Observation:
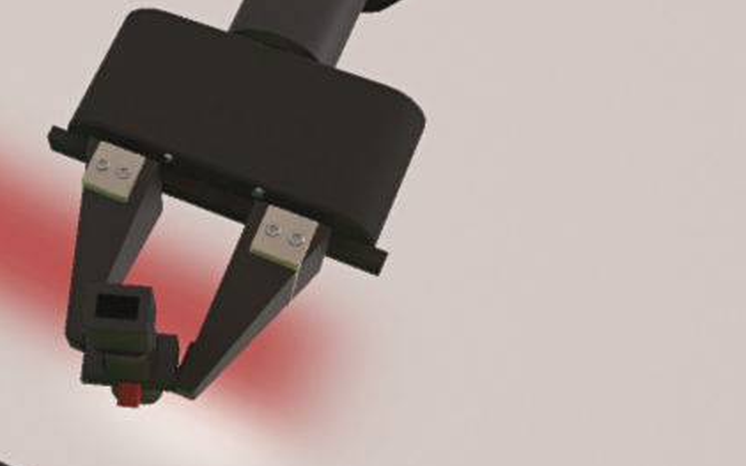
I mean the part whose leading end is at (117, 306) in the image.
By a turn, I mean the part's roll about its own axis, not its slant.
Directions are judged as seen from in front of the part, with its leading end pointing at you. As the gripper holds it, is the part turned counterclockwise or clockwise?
Counterclockwise
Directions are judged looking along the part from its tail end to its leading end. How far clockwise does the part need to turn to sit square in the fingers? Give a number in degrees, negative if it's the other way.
-19
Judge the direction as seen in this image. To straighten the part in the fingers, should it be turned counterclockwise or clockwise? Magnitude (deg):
Clockwise, 19°
